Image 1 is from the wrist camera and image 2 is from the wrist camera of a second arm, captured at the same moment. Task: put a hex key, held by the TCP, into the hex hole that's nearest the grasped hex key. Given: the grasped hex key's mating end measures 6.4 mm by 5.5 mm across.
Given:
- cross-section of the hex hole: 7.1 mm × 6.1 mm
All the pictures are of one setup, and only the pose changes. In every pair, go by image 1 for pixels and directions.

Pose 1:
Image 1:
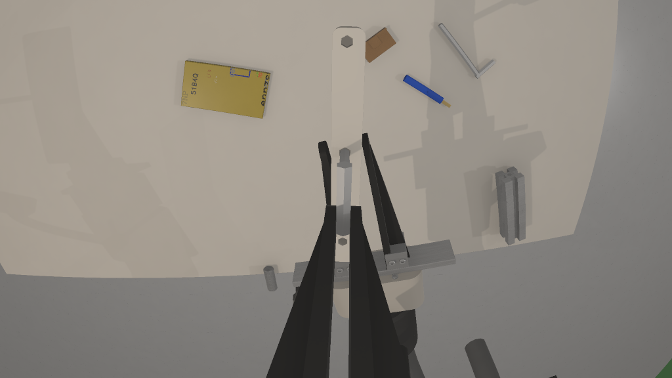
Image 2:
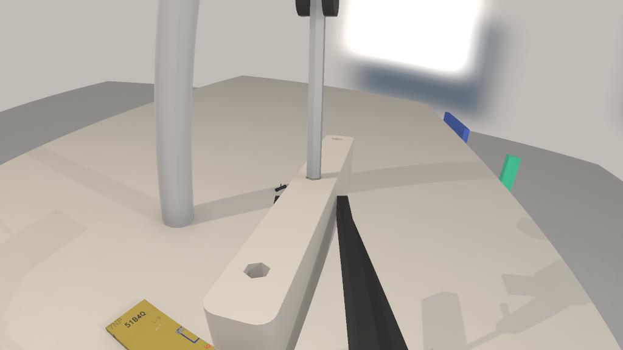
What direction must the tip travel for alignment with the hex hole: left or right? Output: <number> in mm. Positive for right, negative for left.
0.0

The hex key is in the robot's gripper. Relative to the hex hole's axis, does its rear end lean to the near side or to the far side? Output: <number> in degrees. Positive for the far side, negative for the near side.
0

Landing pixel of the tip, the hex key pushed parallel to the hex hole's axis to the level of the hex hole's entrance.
(344,153)

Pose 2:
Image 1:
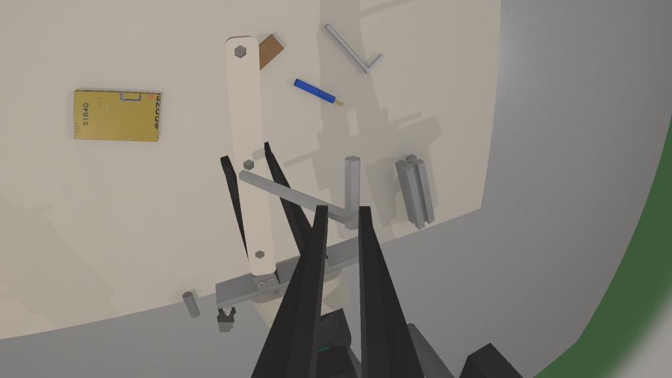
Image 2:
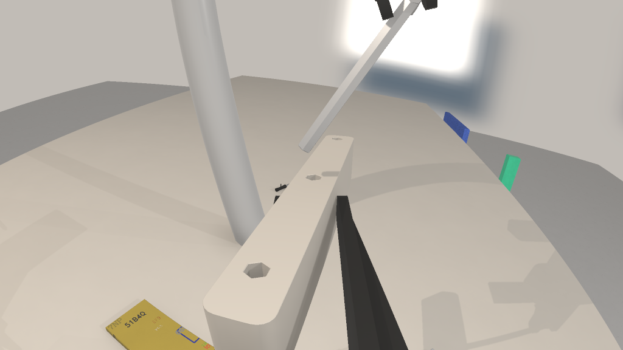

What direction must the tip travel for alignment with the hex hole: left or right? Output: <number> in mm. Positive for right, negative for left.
4.5

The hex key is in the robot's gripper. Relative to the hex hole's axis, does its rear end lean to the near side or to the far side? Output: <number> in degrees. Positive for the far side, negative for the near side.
-1

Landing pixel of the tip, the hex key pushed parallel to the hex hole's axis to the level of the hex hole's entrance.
(241,166)

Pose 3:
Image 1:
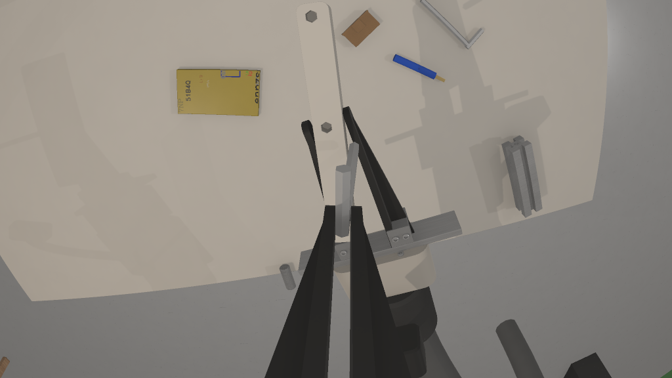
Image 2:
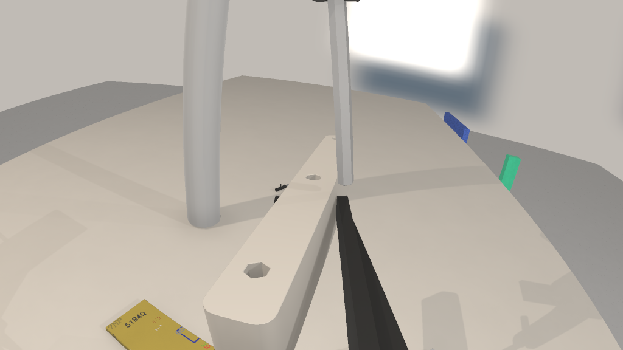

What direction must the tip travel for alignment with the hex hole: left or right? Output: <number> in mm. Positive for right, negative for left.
-17.2

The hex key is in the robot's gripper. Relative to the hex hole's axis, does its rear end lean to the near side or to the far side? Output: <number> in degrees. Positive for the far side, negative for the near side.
4

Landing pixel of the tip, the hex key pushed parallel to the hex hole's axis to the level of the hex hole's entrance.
(354,143)

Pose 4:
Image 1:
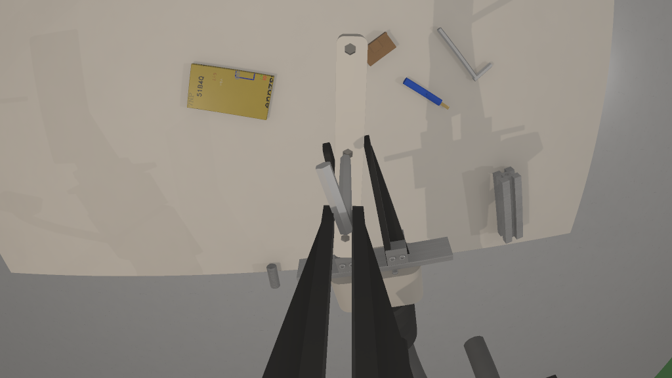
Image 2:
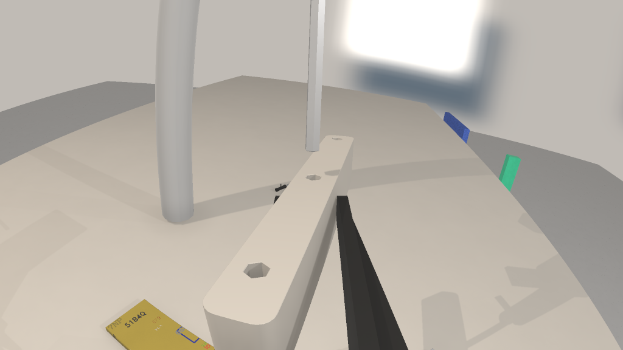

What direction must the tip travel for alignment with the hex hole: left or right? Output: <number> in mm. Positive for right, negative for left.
1.3

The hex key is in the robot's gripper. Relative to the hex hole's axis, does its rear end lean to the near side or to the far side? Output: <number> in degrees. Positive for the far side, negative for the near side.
-3

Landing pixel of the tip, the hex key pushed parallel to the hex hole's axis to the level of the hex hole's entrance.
(345,151)
